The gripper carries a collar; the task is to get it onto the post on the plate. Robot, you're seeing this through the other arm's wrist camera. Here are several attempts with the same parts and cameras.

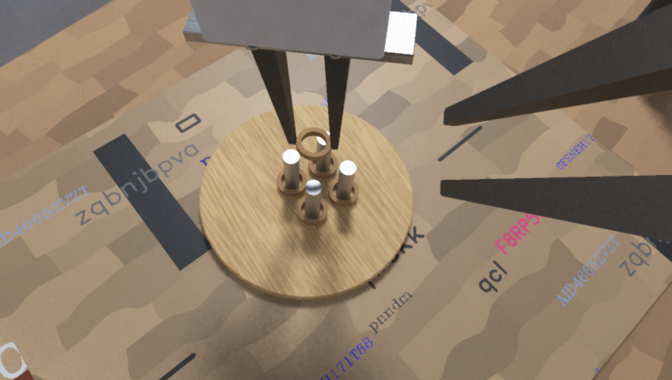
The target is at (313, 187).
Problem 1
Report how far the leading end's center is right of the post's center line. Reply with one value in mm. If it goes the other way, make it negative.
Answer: -1.2
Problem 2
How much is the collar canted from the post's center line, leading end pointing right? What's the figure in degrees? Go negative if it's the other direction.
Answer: -2
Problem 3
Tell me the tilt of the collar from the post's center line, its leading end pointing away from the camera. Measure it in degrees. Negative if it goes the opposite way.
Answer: -2
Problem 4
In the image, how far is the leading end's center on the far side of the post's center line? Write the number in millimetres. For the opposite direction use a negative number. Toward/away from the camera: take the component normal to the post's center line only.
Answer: +20.9
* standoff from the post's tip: 14.6 mm

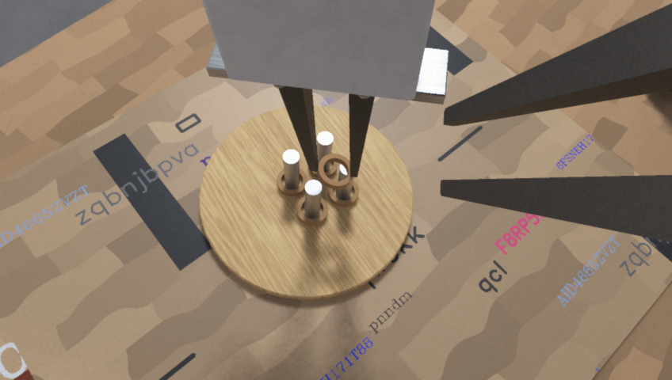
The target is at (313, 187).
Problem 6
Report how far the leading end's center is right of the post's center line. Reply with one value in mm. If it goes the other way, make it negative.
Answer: +11.8
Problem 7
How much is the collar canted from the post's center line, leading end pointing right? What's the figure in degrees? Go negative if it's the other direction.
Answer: -10
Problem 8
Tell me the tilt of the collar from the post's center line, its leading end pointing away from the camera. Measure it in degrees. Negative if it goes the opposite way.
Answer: 0
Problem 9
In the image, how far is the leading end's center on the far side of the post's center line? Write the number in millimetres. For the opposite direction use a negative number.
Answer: +4.2
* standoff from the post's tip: 13.5 mm

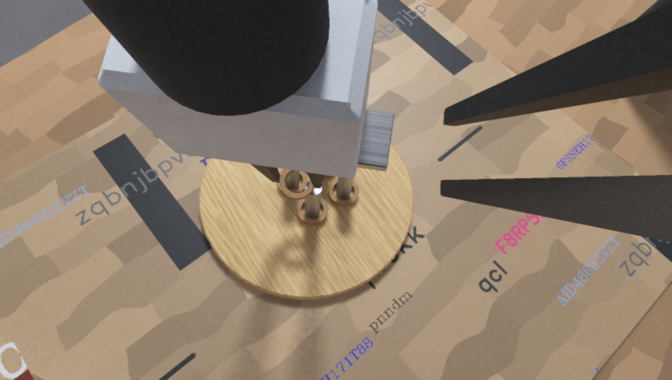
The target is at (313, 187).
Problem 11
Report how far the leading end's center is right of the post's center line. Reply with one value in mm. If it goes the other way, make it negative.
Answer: -9.6
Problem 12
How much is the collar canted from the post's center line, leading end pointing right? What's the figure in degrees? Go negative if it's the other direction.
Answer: +5
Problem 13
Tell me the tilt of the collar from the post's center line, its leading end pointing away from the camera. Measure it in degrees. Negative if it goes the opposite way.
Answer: +12
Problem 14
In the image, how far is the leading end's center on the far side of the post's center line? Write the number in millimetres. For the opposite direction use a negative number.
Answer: +1.7
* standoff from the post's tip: 2.6 mm

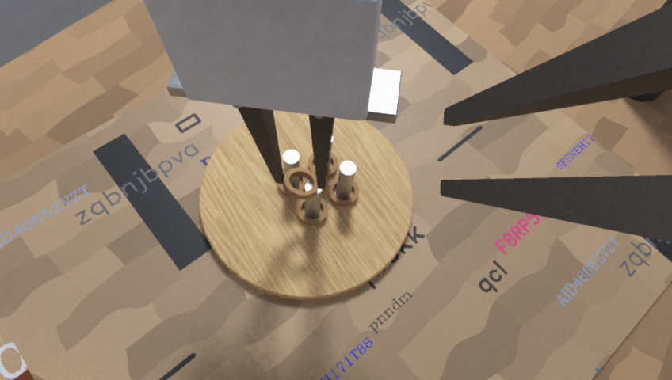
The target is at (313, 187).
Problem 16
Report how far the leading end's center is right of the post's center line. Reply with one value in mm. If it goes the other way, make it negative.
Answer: -8.2
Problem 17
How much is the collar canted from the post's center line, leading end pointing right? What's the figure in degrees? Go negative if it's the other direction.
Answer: -11
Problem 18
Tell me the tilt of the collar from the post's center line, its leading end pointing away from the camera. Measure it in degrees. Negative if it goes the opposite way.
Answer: -12
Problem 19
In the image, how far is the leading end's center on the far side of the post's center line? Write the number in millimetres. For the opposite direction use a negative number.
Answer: -0.6
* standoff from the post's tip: 3.2 mm

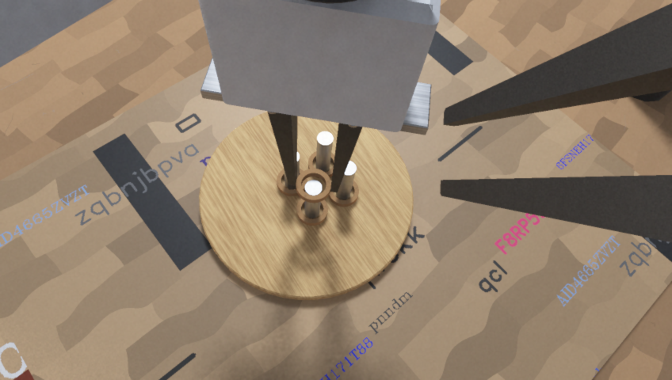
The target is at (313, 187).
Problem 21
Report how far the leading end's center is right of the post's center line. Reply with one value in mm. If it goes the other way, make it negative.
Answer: 0.0
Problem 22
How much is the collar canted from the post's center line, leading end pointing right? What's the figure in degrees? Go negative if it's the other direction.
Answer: 0
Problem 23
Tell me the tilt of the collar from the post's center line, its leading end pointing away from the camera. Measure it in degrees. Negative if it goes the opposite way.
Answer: 0
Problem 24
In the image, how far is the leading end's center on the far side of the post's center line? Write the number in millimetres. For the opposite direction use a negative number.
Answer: 0.0
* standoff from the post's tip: 0.1 mm

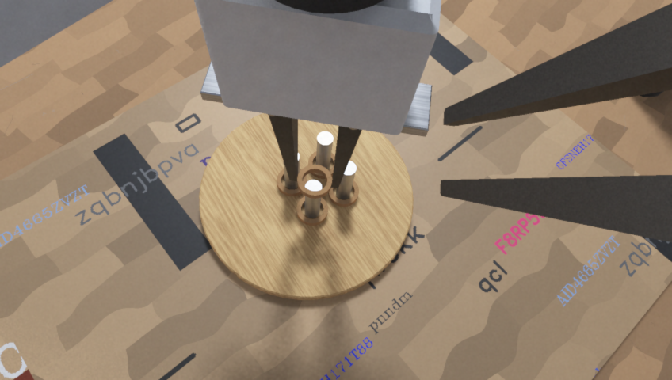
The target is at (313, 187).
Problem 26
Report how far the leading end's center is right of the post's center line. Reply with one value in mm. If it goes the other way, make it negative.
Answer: +0.5
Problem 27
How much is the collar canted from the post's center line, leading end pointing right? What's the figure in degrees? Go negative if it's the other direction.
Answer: 0
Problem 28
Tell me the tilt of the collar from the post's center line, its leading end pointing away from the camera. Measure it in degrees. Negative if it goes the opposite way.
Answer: 0
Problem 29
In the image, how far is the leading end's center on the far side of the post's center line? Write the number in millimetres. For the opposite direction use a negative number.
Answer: +2.8
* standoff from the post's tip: 0.5 mm

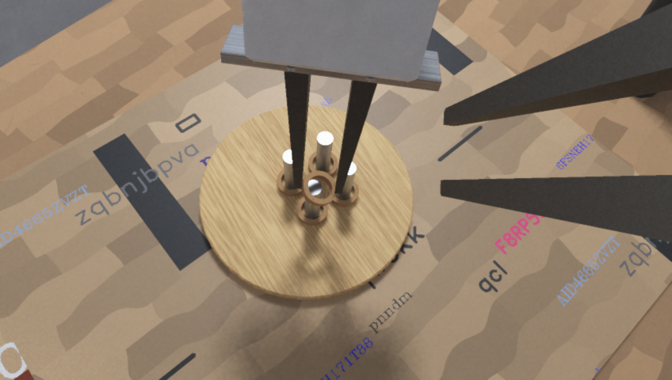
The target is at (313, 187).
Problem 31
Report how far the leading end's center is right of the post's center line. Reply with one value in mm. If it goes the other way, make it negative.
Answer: +2.8
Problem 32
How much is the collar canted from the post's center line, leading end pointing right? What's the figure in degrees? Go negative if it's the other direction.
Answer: -17
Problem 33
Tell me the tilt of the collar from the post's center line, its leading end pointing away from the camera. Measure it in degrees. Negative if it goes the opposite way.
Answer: +4
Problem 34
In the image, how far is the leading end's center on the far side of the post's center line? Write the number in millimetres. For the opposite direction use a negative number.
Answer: -3.0
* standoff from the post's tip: 3.3 mm

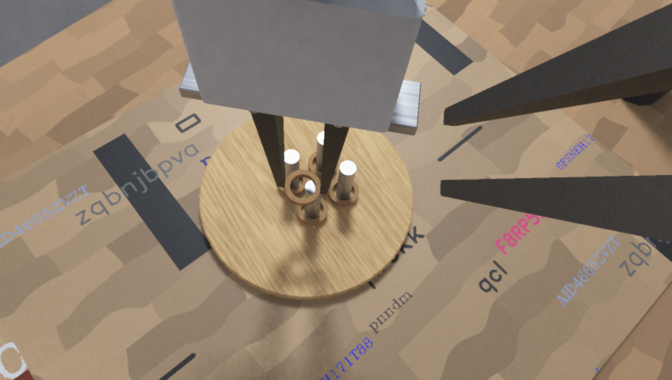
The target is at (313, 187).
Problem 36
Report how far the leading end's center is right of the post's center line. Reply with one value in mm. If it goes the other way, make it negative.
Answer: -6.7
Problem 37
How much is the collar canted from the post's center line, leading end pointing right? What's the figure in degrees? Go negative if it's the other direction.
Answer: -3
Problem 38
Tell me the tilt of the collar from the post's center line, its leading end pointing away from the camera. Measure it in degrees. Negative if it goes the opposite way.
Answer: +6
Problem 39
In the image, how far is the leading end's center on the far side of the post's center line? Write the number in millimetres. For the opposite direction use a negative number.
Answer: -4.6
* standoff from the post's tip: 6.8 mm
